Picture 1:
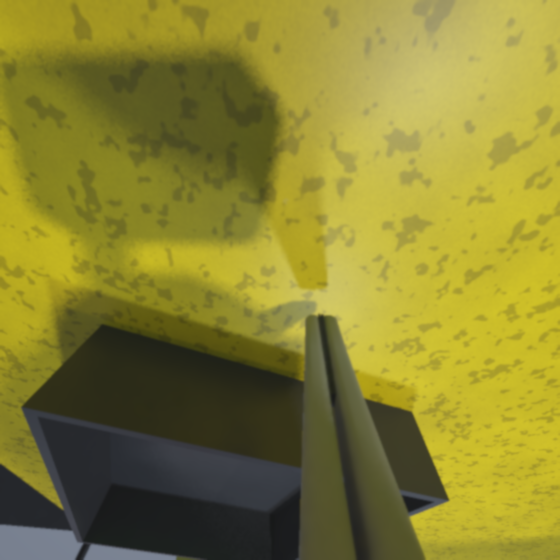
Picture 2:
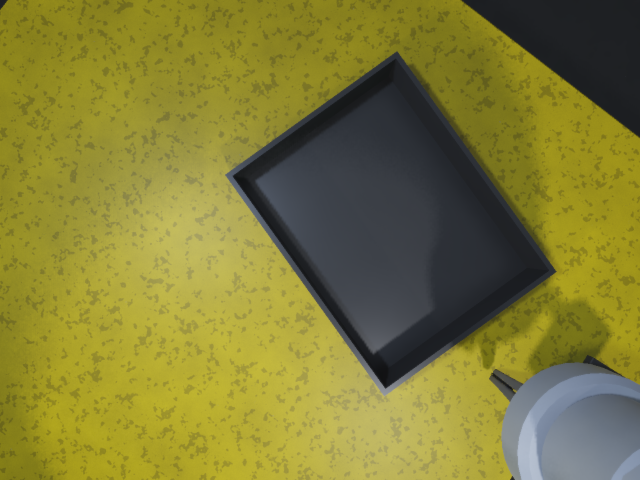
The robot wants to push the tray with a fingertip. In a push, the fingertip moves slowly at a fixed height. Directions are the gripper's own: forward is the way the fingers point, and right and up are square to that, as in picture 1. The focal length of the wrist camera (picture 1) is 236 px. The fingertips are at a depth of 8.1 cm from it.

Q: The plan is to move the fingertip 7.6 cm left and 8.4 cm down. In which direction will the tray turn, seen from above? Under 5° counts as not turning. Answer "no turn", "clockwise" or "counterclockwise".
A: counterclockwise

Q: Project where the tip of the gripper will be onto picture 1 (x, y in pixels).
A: (169, 431)

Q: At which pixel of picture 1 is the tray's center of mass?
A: (220, 473)

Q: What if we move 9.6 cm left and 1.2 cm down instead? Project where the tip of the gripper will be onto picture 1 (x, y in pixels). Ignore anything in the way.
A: (70, 338)
